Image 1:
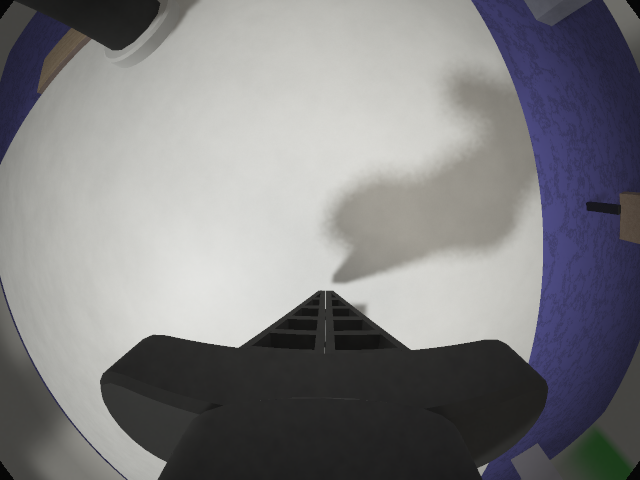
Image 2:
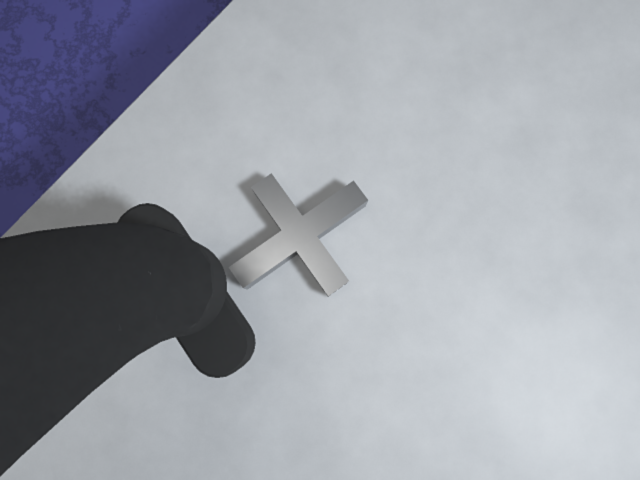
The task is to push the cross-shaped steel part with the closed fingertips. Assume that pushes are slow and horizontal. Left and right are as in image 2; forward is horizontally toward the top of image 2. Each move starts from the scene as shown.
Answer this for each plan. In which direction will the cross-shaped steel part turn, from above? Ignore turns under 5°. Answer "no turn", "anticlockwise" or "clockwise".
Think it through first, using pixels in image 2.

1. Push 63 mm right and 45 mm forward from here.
Center of mass: (299, 235)
Path: (218, 293) to (284, 247)
Looking along the push, its line passes 1 mm right of the center of mass.
That leaves almost no lever to turn it.
Answer: no turn

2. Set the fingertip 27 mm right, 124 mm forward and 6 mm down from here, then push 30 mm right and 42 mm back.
Center of mass: (299, 235)
Path: (250, 171) to (279, 211)
Looking along the push, its line passes 3 mm right of the center of mass.
That leaves almost no lever to turn it.
Answer: no turn
